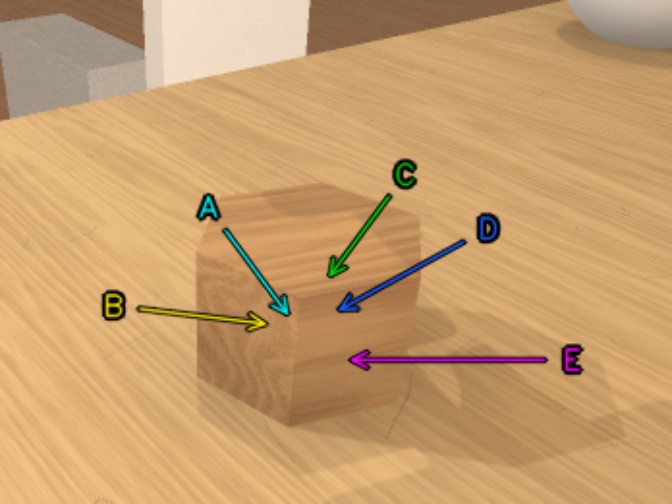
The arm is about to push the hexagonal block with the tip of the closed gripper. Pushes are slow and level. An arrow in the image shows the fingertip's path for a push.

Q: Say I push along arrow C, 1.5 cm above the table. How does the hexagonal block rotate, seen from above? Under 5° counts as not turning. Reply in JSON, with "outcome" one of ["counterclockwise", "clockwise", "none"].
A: {"outcome": "none"}
